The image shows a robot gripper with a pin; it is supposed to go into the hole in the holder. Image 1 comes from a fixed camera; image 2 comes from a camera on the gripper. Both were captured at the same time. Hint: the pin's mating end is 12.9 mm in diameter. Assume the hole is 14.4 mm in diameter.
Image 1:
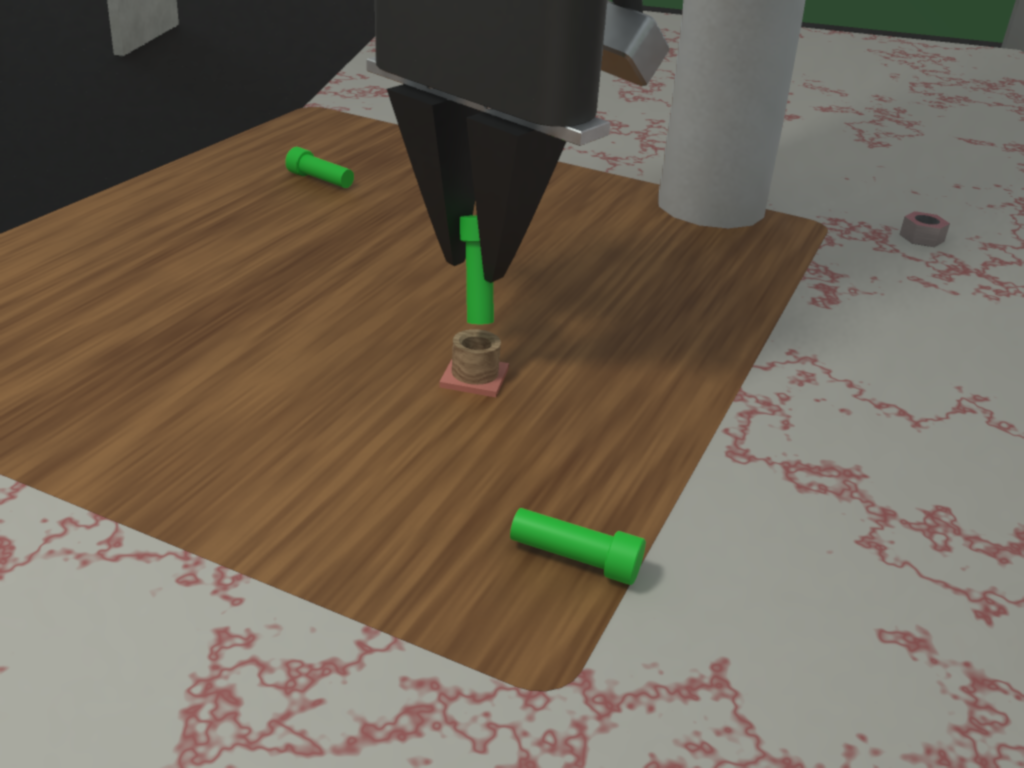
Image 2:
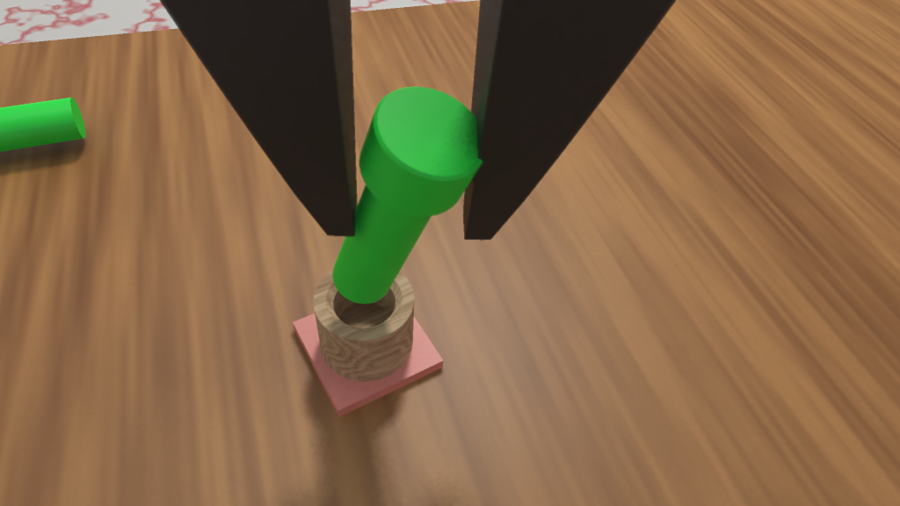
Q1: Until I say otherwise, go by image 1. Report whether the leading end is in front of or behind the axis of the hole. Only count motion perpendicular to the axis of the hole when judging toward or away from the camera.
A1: behind
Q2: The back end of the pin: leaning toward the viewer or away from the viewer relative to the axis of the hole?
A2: away
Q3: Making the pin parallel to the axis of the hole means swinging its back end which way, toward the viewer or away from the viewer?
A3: toward
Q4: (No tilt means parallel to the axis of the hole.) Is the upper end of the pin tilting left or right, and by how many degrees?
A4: Left, 4 degrees
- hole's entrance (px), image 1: (476, 340)
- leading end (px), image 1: (480, 321)
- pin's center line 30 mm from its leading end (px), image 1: (479, 259)
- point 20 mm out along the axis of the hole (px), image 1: (479, 304)
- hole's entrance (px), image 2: (364, 298)
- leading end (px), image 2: (362, 276)
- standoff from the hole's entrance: 10 mm
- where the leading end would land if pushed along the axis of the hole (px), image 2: (363, 303)
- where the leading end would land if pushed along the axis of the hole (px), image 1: (479, 339)
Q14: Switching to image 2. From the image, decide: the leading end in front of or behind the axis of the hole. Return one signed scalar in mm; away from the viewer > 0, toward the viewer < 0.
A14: -2
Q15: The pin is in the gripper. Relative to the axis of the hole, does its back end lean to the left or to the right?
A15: right
